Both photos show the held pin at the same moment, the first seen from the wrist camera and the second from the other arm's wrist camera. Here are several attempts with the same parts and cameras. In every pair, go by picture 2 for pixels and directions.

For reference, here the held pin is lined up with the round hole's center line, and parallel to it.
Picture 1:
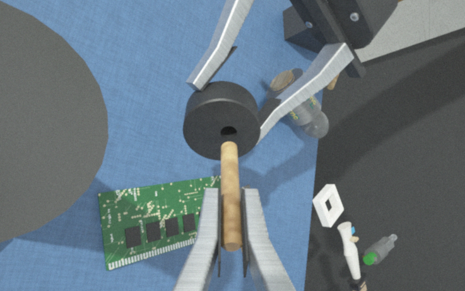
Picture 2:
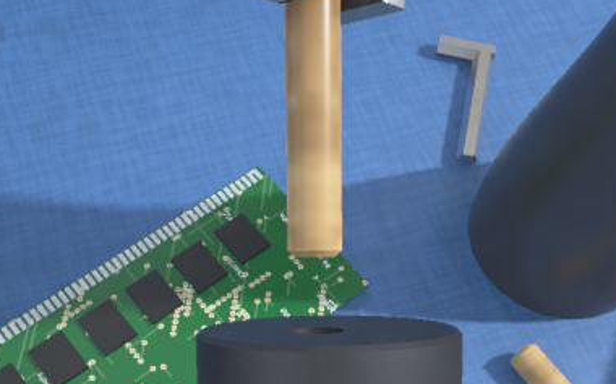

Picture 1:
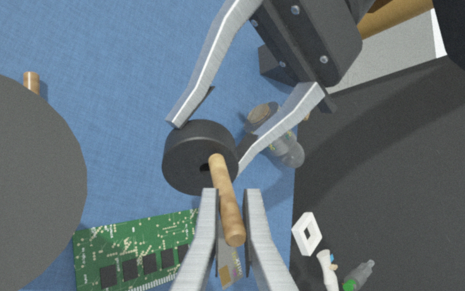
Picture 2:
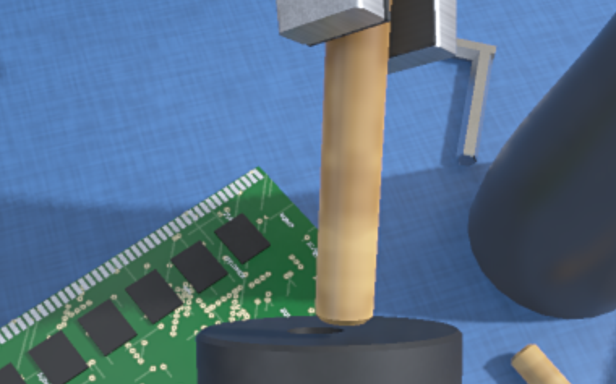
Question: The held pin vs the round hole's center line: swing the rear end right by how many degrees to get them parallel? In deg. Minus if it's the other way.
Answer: -3
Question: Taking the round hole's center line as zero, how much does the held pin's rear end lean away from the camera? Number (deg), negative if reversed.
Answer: -8
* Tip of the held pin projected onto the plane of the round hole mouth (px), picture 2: (343, 337)
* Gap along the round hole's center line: 2.4 mm

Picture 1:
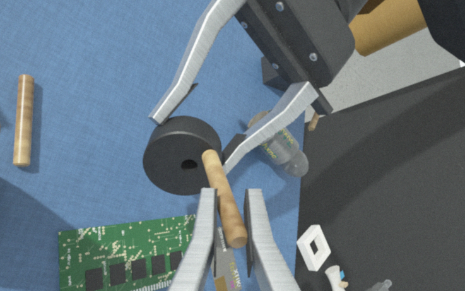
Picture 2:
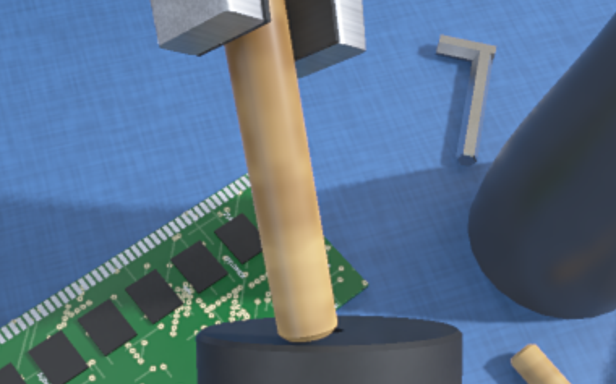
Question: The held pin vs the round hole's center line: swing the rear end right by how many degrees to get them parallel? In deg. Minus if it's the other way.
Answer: 9
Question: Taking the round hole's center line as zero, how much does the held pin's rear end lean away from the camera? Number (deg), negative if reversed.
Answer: -9
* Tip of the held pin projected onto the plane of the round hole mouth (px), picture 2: (309, 342)
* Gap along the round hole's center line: 1.0 mm
